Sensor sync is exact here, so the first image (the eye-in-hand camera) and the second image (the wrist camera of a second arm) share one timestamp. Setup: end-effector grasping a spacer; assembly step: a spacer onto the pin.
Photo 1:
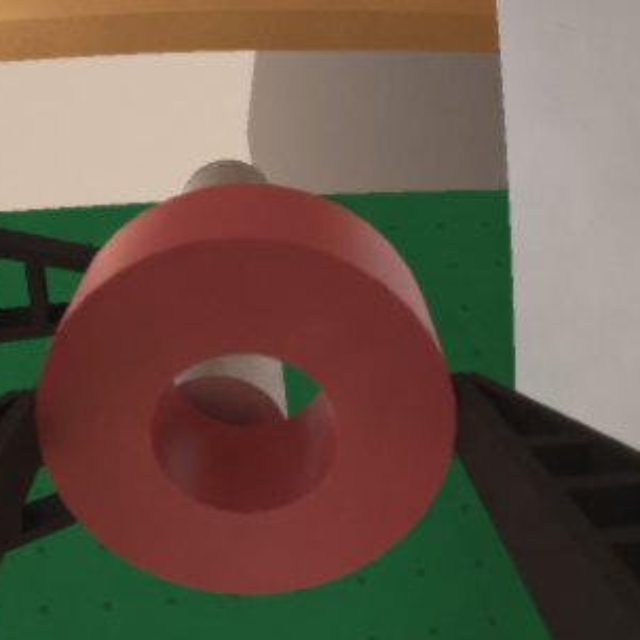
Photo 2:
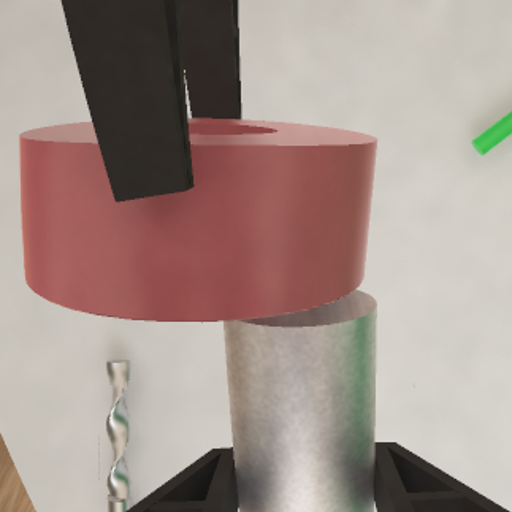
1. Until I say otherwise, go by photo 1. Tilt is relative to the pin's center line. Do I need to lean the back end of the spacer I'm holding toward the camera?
Yes.

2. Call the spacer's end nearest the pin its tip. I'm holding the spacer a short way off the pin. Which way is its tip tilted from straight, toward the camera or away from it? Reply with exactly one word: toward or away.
toward

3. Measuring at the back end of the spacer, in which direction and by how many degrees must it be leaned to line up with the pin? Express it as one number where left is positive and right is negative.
-2.1°

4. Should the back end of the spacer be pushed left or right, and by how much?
Right, 2.1°

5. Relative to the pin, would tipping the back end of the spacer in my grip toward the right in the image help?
Yes

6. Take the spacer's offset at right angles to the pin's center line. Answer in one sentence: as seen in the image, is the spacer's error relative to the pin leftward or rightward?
Its error is rightward.

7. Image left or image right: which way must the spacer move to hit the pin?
Image left

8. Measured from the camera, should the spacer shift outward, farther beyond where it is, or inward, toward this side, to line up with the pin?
Outward

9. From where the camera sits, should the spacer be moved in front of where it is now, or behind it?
behind

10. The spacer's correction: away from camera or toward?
Away from the camera.
